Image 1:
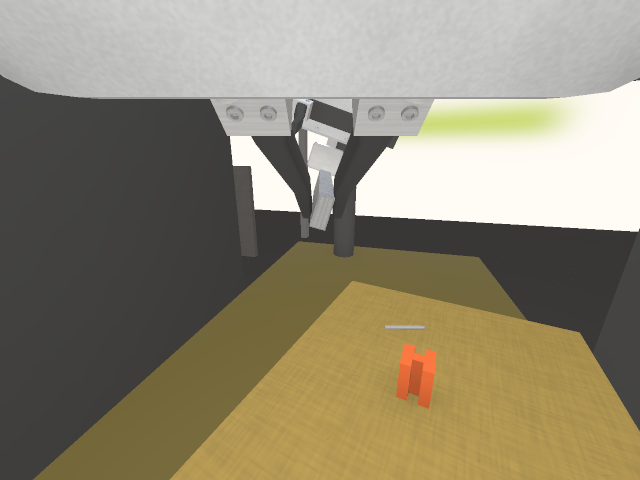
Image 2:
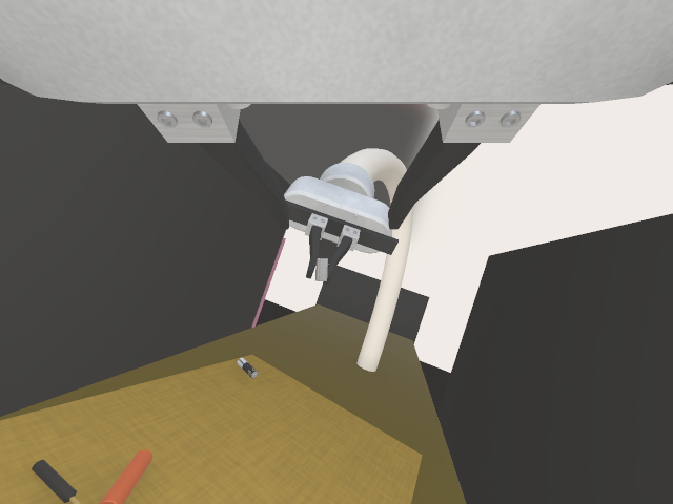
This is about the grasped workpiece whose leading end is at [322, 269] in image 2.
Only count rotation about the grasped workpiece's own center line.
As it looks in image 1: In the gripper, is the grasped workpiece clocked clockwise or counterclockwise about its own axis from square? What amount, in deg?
16° clockwise
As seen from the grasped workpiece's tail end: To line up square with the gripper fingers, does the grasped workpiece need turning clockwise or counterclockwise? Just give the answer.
counterclockwise
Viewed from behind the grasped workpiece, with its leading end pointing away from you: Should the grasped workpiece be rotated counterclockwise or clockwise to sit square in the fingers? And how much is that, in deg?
16° counterclockwise
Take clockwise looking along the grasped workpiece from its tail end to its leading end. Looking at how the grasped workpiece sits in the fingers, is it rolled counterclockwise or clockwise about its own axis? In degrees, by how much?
16° clockwise
